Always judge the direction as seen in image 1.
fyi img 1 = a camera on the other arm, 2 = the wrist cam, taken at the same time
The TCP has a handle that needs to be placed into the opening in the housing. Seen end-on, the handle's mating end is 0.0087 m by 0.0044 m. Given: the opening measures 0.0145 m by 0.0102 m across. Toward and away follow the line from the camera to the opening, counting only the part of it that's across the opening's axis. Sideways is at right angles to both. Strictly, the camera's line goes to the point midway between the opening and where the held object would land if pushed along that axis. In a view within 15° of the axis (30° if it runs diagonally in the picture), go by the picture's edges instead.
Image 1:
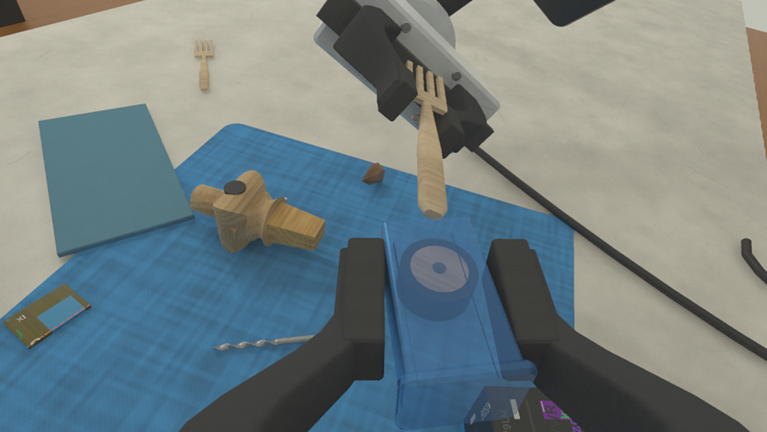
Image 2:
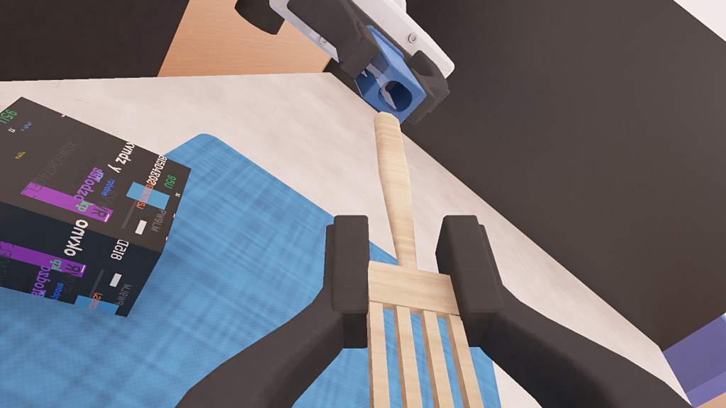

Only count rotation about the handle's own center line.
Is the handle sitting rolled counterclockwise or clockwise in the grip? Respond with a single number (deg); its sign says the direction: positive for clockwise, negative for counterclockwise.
-15.2
